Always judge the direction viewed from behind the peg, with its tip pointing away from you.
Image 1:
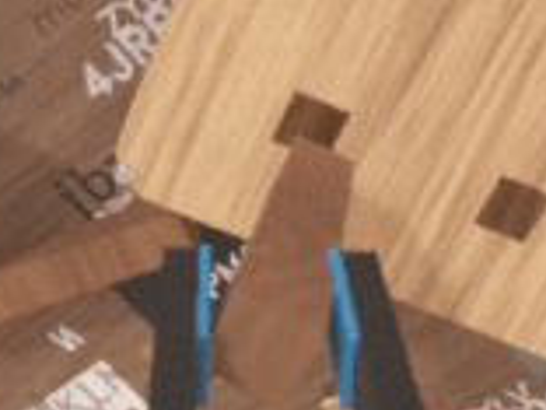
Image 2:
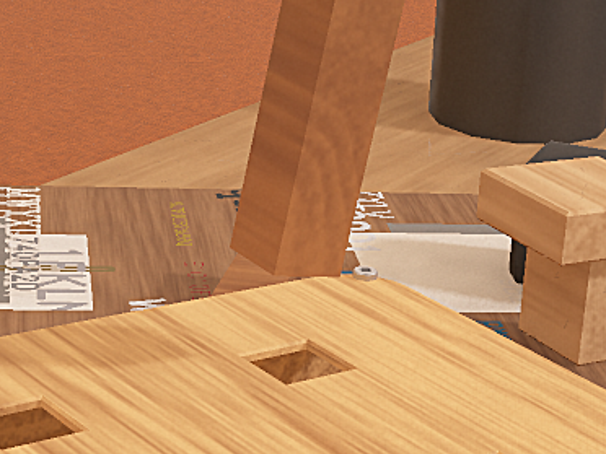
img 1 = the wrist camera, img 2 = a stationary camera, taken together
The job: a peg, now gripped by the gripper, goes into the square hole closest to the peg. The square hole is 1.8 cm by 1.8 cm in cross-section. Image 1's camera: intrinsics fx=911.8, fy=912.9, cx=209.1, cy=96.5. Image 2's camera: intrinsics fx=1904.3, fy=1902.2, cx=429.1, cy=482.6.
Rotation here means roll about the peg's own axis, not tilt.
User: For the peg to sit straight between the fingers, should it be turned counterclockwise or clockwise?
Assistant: Counterclockwise
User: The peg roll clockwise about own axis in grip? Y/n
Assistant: Yes
